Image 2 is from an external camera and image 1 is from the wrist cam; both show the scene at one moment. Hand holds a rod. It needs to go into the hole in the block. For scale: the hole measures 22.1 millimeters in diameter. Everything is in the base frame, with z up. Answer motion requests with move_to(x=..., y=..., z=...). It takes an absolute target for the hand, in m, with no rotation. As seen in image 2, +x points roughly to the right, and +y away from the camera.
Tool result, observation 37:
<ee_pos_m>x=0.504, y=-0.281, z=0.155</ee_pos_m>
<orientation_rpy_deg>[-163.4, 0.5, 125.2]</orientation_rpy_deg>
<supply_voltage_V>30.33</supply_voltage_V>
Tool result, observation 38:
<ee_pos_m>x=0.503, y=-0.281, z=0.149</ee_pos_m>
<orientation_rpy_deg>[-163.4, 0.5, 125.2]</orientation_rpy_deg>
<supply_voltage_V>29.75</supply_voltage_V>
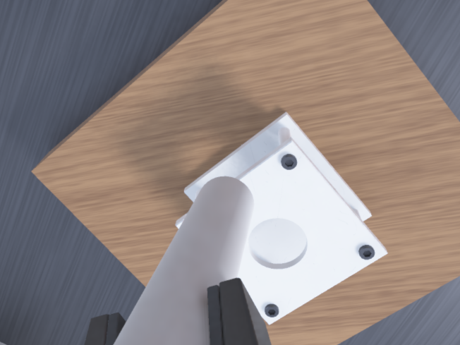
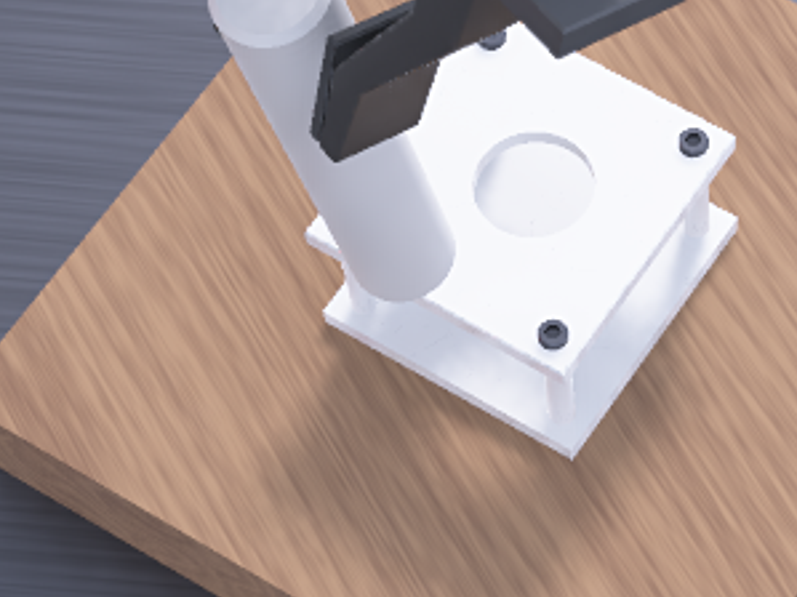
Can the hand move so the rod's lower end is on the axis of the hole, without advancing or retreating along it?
move_to(x=0.525, y=-0.256, z=0.149)
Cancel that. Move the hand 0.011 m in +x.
move_to(x=0.514, y=-0.281, z=0.149)
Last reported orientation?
[-163.4, 0.5, 125.2]
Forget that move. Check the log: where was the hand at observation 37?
x=0.504, y=-0.281, z=0.155
